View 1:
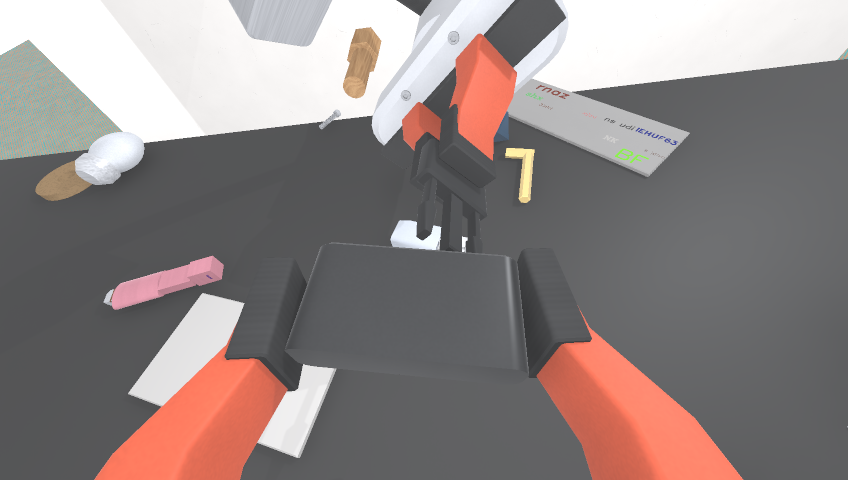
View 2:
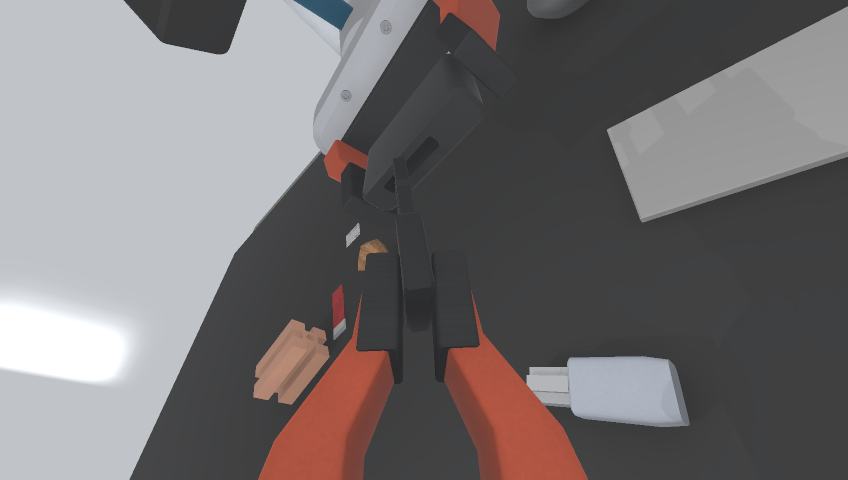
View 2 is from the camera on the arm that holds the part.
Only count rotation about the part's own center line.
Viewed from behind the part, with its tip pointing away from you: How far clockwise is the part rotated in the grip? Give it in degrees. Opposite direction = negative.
0
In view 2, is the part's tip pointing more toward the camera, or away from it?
away
